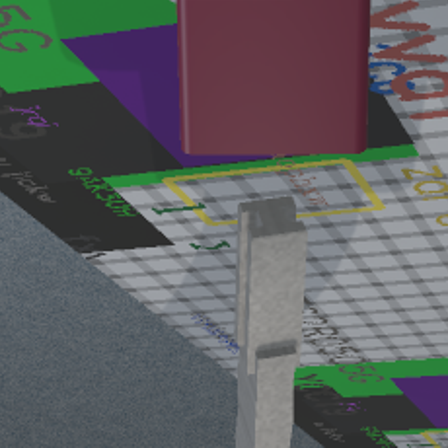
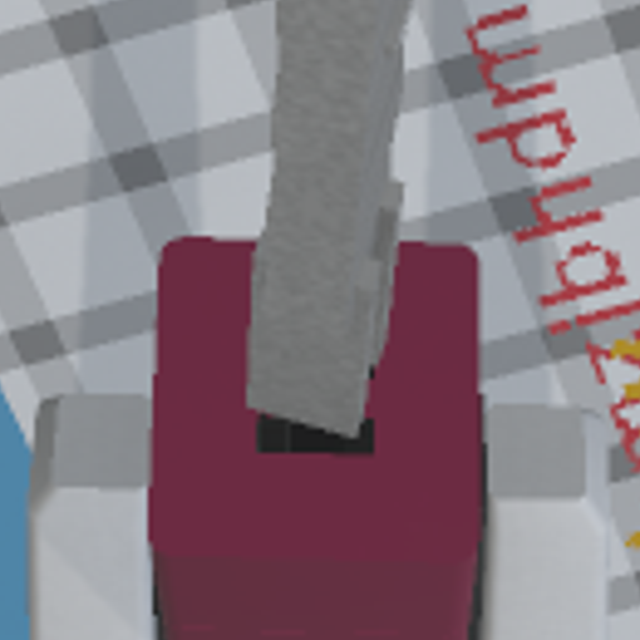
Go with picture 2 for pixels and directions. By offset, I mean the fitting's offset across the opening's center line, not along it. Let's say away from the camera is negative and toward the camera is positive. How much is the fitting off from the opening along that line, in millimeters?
+2 mm

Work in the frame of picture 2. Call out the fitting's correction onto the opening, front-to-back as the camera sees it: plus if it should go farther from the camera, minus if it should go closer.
+2 mm

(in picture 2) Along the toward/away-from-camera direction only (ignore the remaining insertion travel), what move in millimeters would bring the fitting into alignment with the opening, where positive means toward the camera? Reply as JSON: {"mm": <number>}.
{"mm": -2}

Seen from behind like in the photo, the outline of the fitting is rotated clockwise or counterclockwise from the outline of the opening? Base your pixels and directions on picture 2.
clockwise

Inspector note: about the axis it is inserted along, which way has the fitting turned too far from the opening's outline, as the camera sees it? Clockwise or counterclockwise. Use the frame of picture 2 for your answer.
clockwise

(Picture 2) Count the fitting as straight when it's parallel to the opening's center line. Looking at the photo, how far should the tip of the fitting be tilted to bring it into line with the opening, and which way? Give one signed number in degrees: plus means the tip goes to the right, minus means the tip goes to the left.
2.4°

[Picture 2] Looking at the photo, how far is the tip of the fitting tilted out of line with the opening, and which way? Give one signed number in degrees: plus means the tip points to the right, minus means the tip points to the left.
-2.4°

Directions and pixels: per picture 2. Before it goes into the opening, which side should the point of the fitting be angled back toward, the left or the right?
It should be angled back toward the right.

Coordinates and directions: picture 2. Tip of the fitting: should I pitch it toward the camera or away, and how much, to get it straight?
Away, 5.9°
